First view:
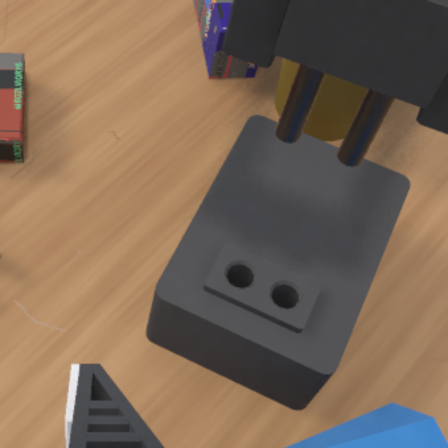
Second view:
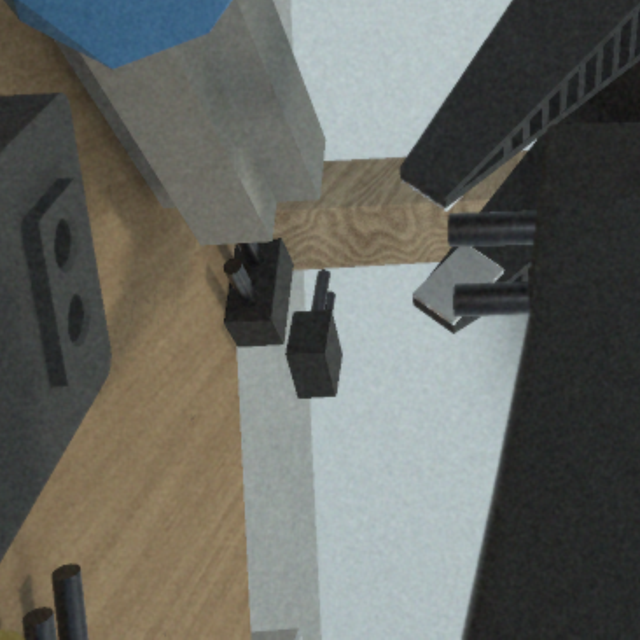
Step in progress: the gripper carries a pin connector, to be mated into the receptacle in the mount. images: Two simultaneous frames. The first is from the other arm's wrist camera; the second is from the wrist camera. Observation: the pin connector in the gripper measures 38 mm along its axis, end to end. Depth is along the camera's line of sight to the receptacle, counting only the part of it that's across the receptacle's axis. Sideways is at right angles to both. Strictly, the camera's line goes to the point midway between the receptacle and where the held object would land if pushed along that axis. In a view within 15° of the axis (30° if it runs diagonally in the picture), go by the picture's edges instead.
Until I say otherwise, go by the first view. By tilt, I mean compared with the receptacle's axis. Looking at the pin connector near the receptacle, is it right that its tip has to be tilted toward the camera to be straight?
No

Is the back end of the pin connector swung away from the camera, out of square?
Yes

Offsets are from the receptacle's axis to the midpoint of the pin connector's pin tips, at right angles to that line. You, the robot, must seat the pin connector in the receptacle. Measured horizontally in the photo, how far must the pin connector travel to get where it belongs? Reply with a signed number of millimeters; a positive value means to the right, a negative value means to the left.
+1.9 mm

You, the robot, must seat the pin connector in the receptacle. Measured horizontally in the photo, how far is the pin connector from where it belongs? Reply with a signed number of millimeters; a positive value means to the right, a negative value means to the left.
-1.9 mm

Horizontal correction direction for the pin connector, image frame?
right

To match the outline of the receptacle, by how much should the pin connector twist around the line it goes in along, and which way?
Clockwise, 3°.

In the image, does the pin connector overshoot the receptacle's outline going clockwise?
No.

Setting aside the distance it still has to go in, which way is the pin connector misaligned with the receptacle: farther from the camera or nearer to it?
Nearer

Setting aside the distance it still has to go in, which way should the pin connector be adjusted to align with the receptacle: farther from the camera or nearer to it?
Farther

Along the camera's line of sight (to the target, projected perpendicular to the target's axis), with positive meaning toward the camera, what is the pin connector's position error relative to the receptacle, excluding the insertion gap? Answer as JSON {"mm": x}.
{"mm": 1.3}
